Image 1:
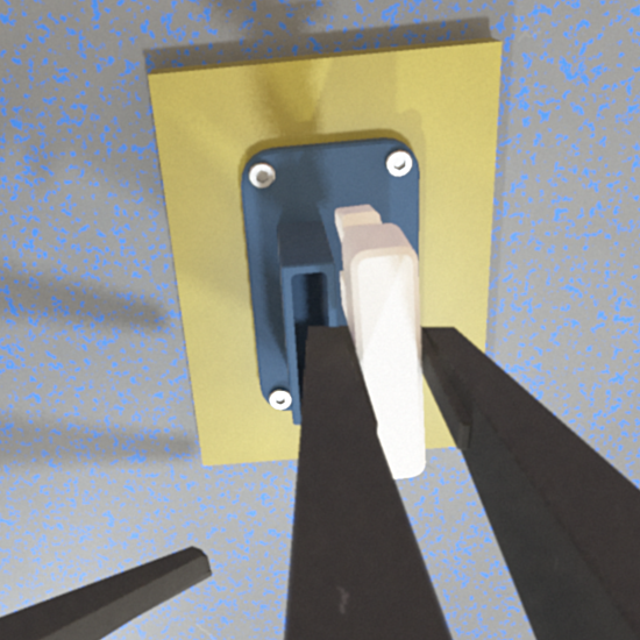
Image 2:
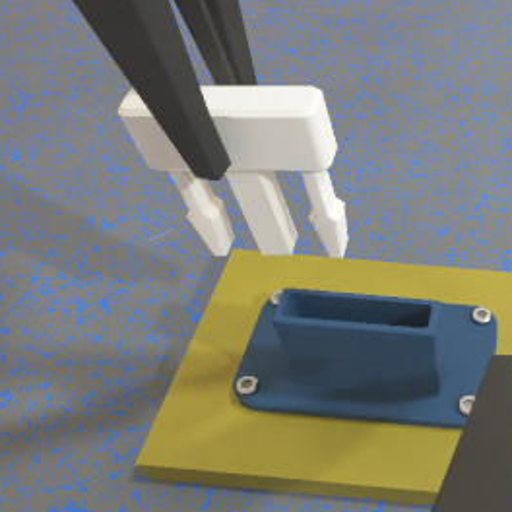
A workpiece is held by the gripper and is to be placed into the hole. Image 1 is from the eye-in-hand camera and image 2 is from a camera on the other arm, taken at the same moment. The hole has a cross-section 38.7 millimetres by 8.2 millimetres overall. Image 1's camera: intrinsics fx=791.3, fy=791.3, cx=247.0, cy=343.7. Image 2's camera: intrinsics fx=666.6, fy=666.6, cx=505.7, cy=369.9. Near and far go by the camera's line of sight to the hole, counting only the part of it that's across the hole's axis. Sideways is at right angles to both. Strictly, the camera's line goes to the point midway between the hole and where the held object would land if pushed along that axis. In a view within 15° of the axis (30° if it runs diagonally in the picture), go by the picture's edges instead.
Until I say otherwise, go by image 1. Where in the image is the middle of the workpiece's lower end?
(358, 285)
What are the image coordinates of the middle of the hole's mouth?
(313, 348)
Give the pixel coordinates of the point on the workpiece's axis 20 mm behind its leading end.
(371, 321)
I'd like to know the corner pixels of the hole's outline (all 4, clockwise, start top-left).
(290, 274), (326, 271), (333, 416), (300, 419)
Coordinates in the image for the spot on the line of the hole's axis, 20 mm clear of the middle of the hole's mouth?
(320, 392)
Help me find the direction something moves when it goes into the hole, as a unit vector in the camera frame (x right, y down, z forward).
[-0.01, -0.46, 0.89]
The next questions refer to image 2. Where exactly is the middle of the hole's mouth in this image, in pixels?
(357, 310)
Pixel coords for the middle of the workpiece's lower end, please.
(280, 246)
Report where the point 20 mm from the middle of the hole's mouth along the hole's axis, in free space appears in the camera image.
(344, 255)
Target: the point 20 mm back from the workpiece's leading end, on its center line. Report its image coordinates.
(254, 183)
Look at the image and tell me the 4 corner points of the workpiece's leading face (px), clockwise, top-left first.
(220, 235), (348, 237), (342, 257), (212, 255)
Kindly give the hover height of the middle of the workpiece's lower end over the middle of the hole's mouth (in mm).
11.3 mm
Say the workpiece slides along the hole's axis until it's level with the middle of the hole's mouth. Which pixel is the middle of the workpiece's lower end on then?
(291, 276)
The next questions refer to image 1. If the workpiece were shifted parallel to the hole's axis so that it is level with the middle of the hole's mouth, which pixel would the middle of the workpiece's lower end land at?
(351, 265)
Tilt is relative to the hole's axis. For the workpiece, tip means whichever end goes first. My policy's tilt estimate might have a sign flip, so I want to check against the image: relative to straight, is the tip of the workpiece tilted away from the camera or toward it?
The tip is tilted away from the camera.
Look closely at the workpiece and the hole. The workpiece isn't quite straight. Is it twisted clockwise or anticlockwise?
anticlockwise
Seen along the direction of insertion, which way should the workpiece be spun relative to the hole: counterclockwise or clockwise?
It should be spun clockwise.
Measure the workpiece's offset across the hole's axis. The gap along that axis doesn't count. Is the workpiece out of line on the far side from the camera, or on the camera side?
On the camera side, 18.3 mm.
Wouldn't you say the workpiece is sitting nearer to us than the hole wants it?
Yes
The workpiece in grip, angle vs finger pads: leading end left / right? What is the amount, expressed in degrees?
0 degrees
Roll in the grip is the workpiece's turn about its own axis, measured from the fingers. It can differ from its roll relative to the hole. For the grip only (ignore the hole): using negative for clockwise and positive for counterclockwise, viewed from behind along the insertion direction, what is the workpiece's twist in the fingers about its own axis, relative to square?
7°
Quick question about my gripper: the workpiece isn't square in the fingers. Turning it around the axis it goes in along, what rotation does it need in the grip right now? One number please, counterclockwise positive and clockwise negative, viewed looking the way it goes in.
-7°
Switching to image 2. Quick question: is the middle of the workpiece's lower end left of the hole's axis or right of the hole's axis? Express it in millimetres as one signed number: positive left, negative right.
14.1
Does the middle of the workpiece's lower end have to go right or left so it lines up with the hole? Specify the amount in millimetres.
right, 14.1 mm
